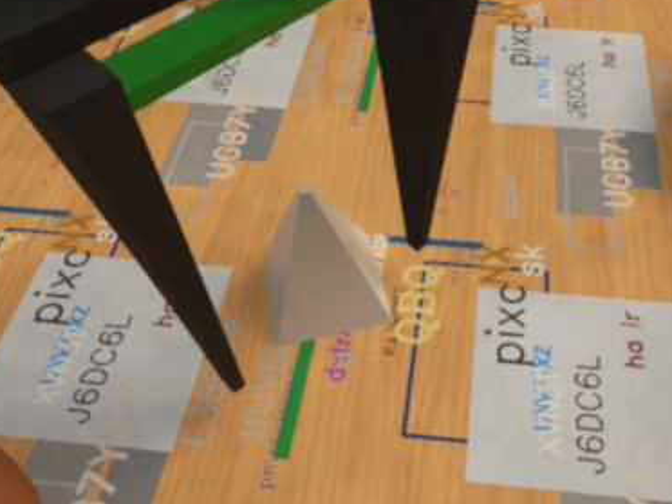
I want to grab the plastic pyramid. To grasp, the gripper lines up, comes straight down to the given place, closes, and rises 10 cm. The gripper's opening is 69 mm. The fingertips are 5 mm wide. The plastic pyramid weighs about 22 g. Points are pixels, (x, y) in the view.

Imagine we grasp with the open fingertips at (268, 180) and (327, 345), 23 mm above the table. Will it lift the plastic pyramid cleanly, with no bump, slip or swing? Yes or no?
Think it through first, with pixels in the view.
Way in: clear.
The fingers overlap it by 16 mm from their tips.
Width at the pads: 21 mm
Once gripped, the pads press on it about 20° from head-on.
Weight: about 22 g
Center of mass: (320, 265), 7 mm horizontally from the middle of where it's gripped
The pads can hold that.
Answer: Yes
